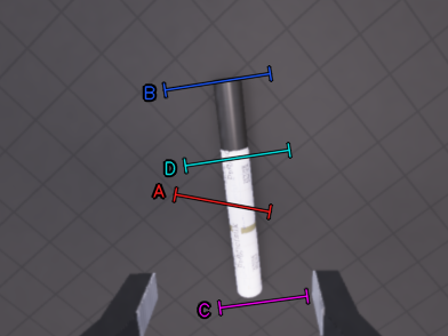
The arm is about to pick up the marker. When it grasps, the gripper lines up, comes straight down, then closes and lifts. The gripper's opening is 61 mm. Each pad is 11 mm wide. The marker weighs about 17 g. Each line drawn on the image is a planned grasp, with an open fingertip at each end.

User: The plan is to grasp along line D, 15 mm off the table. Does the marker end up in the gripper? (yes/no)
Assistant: no
